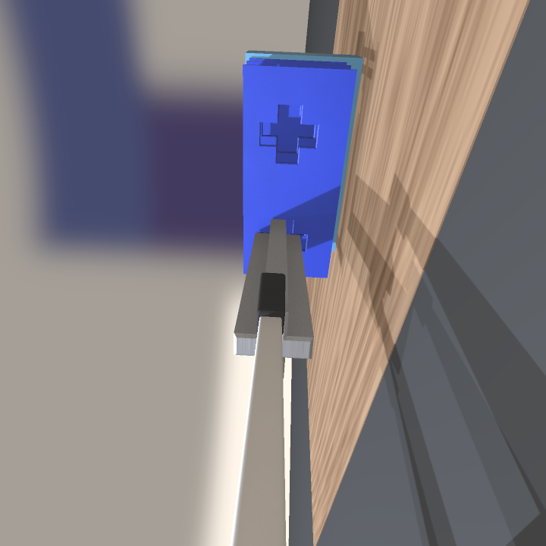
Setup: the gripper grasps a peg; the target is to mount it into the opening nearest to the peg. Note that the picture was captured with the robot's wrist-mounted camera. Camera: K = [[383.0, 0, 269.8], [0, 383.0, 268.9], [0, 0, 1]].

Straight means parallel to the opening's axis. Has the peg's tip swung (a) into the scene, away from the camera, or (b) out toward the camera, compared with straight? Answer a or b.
a
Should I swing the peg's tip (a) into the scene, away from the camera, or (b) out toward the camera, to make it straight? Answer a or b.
b
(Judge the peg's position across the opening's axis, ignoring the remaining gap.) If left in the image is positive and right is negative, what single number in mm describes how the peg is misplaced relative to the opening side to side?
+3.4 mm
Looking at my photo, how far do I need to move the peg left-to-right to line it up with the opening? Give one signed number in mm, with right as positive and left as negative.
+3.4 mm
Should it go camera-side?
No.
